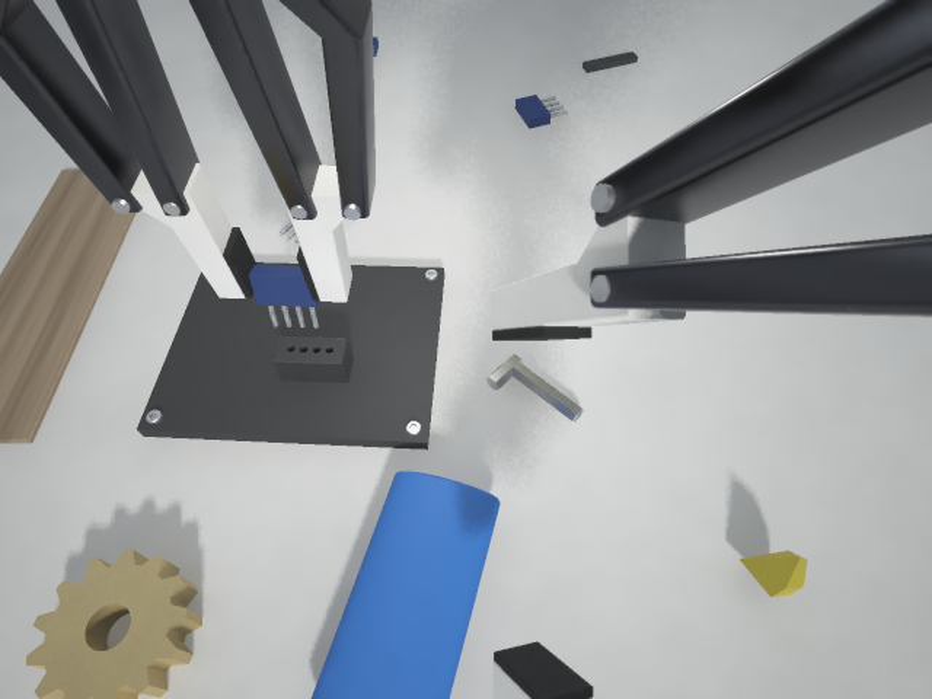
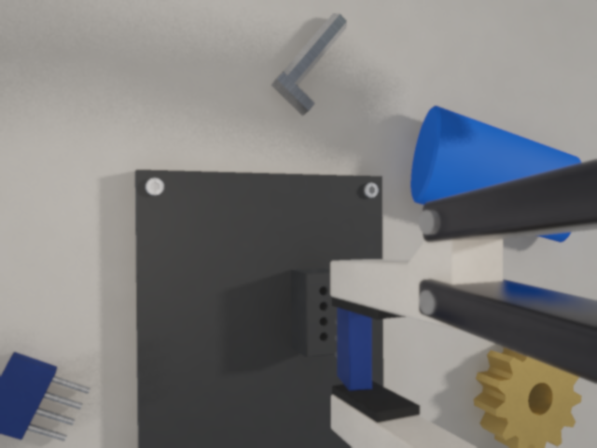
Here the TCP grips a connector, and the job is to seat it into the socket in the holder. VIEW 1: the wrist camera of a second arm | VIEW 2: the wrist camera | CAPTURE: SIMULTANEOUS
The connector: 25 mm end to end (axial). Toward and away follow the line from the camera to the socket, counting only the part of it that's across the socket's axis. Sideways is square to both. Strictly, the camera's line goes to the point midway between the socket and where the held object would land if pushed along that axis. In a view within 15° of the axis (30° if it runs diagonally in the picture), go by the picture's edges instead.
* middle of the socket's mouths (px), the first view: (310, 349)
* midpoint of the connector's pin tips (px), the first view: (296, 325)
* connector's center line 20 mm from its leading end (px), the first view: (284, 282)
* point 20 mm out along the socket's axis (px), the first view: (297, 317)
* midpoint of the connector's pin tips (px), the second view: (337, 329)
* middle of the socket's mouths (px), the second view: (323, 314)
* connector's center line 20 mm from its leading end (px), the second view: (355, 345)
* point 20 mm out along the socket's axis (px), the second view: (351, 325)
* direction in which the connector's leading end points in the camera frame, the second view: [-0.17, -0.01, 0.99]
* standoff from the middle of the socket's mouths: 0.0133 m
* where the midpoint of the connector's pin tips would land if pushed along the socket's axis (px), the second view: (320, 321)
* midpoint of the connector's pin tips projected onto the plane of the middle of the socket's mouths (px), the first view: (304, 346)
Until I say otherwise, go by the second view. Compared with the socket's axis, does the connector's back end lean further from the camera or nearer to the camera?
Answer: nearer
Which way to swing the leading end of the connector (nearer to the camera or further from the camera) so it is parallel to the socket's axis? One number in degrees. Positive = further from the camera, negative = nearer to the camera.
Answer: -11
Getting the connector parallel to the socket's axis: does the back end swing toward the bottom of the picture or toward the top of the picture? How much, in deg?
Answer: up, 5°
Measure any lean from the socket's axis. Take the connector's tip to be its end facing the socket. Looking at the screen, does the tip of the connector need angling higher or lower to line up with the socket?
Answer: Lower
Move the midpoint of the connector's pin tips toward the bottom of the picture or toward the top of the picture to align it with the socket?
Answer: up
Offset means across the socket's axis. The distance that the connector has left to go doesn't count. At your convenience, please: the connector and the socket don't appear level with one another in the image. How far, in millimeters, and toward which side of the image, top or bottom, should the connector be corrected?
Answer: Toward the top, 2.8 mm
